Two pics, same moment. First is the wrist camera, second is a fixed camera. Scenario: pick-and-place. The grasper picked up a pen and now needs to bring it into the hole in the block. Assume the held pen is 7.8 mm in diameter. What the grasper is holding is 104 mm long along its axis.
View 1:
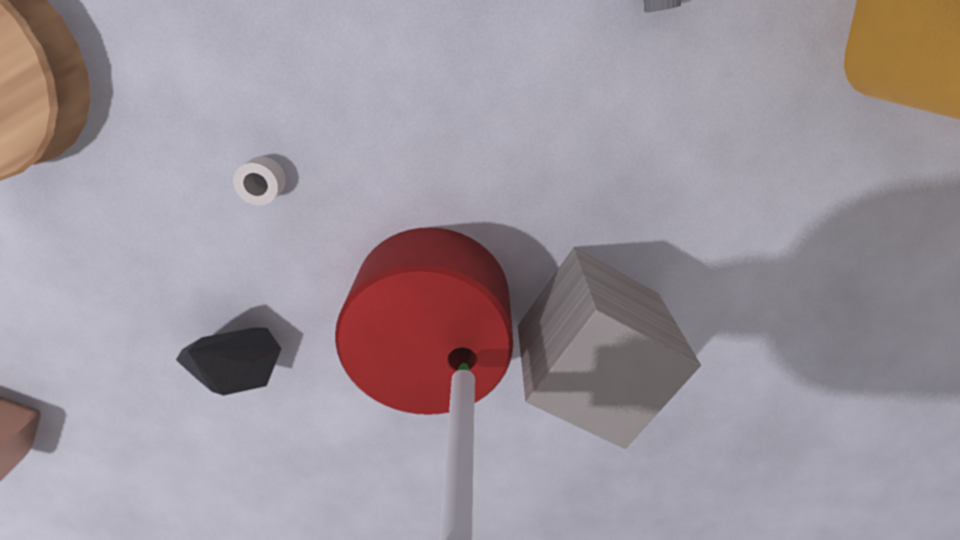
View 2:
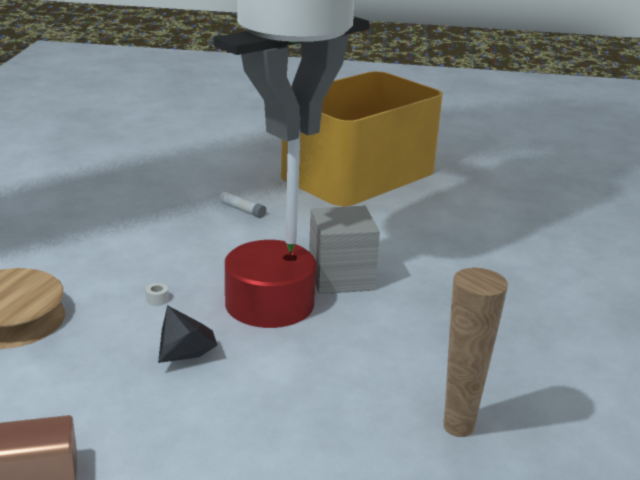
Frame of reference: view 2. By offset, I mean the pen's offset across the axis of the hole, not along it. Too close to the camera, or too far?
Too far.

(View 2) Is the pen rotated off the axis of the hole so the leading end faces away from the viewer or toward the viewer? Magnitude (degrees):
0°

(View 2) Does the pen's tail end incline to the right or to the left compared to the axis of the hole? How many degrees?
0°

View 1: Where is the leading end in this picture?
[464, 361]

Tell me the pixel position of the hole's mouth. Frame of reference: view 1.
[462, 360]

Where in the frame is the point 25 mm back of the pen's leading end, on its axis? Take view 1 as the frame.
[461, 408]

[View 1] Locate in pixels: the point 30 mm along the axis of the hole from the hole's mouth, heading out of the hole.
[459, 417]

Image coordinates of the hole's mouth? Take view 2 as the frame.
[290, 257]

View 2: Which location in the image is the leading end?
[290, 254]

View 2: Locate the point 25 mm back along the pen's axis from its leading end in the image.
[291, 222]

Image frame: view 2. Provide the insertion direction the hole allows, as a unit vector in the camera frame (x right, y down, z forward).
[-0.04, 0.88, 0.47]

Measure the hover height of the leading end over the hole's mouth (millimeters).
2.0

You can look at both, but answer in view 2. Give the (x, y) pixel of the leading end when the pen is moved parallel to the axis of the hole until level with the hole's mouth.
[290, 256]

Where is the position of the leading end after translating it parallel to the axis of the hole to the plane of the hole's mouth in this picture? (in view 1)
[464, 358]

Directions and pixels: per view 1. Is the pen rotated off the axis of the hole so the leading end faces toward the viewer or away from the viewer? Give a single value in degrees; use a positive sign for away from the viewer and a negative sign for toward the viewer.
0

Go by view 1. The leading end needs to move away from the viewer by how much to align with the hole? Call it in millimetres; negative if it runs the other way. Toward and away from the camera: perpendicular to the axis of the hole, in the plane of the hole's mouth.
0.8

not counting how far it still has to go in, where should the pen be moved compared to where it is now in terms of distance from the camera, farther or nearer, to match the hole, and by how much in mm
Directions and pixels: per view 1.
farther, 0.8 mm
